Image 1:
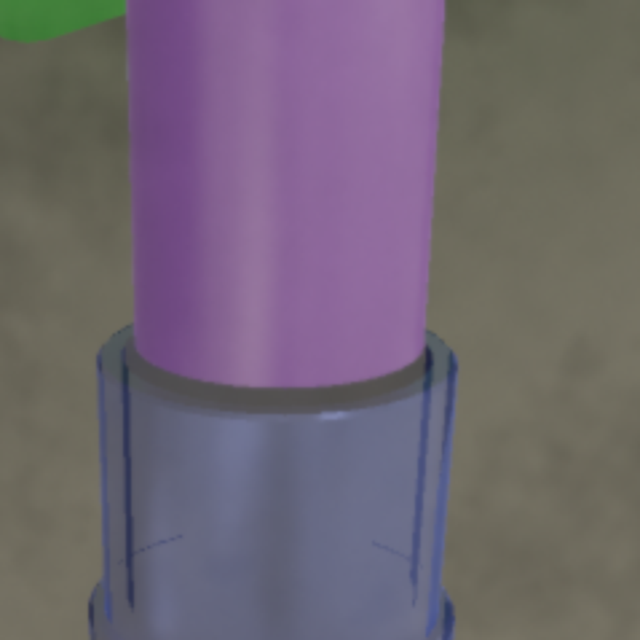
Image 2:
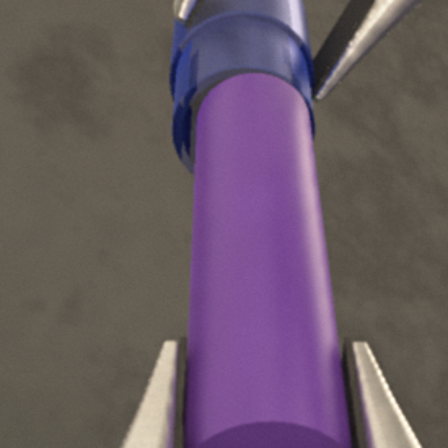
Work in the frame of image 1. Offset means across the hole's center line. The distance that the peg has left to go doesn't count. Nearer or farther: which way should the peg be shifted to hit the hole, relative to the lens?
Farther
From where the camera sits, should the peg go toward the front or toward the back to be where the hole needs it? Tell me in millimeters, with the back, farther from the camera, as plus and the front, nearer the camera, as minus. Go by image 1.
+3.7 mm
